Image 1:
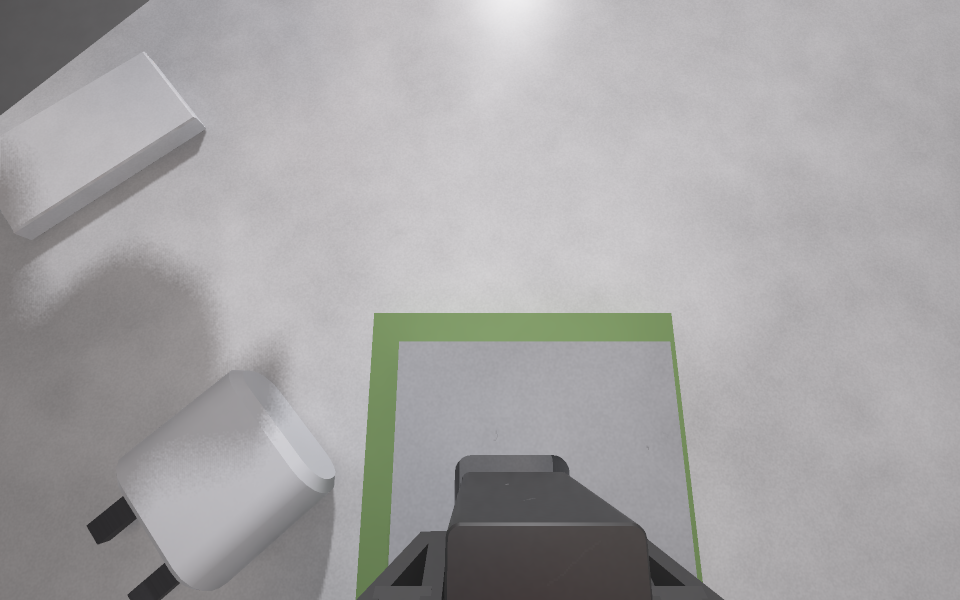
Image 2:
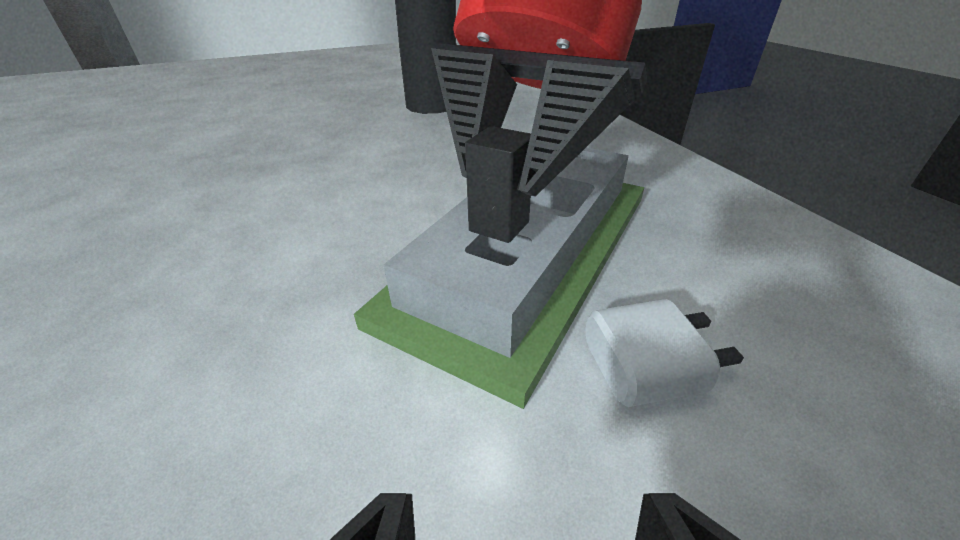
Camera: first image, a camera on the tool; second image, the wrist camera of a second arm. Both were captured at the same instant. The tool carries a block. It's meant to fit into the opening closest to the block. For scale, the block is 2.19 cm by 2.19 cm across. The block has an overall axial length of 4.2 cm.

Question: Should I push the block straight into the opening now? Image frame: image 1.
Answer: Yes. It's lined up and straight, so slide it straight in.
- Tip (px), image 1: (516, 531)
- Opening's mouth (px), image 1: (513, 517)
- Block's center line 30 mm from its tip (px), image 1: (535, 592)
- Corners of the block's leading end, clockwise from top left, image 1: (461, 471), (569, 471), (575, 594), (460, 594)
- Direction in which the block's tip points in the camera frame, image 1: [0.00, 0.25, 0.97]
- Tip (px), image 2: (499, 225)
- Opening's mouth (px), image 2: (498, 245)
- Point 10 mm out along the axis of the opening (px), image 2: (498, 227)
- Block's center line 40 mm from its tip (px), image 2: (500, 143)
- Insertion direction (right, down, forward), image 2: [0.02, 0.78, 0.62]
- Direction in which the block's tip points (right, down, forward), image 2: [0.02, 0.78, 0.62]
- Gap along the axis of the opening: 11.0 mm
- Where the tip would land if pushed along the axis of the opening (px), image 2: (499, 245)
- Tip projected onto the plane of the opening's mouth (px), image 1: (512, 517)
